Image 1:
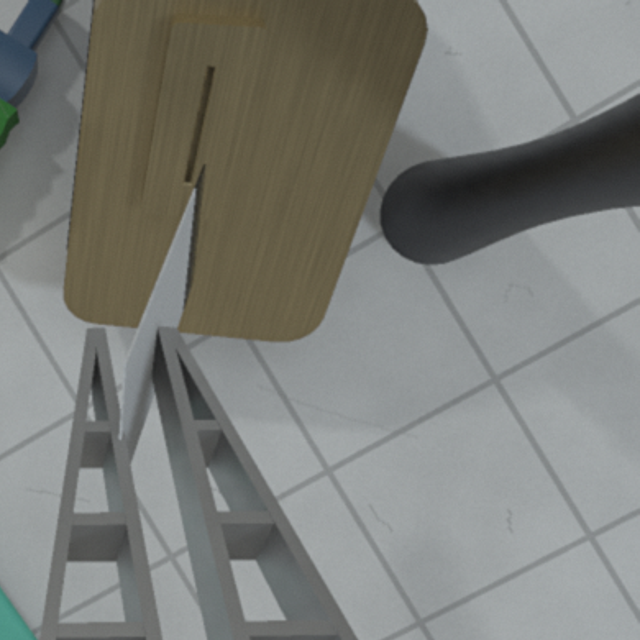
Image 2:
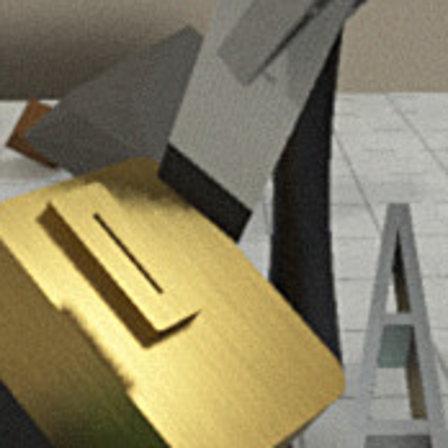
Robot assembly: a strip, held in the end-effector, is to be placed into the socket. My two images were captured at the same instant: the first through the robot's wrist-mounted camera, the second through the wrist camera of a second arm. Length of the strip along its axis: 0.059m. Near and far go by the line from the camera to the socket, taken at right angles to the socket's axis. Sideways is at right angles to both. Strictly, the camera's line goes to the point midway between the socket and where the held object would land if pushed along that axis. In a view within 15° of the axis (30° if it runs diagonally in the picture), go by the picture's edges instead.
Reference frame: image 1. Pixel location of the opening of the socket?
(199, 128)

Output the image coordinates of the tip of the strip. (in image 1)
(198, 225)

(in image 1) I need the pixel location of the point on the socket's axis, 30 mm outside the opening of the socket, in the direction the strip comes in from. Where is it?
(206, 218)

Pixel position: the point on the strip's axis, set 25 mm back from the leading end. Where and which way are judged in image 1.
(171, 298)

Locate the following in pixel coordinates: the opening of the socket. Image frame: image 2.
(127, 253)

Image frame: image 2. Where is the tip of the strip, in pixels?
(196, 209)

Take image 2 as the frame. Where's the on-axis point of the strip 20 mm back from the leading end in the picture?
(226, 138)

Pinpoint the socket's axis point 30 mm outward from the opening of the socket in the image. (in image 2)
(194, 156)

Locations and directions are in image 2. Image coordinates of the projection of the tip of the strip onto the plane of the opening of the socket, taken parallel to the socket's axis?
(148, 276)

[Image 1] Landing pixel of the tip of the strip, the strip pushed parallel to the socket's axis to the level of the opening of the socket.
(193, 162)

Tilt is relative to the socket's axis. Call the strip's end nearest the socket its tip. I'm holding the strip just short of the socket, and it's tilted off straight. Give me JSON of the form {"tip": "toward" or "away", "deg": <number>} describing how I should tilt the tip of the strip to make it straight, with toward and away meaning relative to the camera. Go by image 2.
{"tip": "toward", "deg": 9}

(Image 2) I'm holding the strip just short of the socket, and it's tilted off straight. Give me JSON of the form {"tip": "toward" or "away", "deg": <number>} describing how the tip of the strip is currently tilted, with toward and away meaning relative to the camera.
{"tip": "away", "deg": 9}

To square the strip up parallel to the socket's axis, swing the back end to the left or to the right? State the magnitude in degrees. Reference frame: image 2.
10° right

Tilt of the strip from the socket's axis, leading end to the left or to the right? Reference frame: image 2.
right

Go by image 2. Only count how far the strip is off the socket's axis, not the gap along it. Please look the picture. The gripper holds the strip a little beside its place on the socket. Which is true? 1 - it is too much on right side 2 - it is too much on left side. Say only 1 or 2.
1

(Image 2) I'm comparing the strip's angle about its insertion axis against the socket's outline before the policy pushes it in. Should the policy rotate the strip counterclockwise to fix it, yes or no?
No.

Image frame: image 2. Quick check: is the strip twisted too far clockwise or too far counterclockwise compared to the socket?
counterclockwise

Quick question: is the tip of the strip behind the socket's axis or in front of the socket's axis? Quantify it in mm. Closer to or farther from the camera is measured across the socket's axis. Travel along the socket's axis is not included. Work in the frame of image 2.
2.2 mm in front

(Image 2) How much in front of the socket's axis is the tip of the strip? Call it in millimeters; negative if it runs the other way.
+2.2

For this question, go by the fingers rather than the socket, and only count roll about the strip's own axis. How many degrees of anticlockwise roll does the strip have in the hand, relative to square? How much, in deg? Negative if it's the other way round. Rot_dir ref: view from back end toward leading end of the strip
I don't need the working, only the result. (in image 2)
+3

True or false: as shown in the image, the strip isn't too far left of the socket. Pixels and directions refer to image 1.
False

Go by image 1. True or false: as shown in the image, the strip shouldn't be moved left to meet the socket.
True

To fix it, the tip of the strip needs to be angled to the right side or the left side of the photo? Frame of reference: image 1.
It needs to be angled to the left side.

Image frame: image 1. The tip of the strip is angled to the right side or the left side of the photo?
It is angled to the right side.
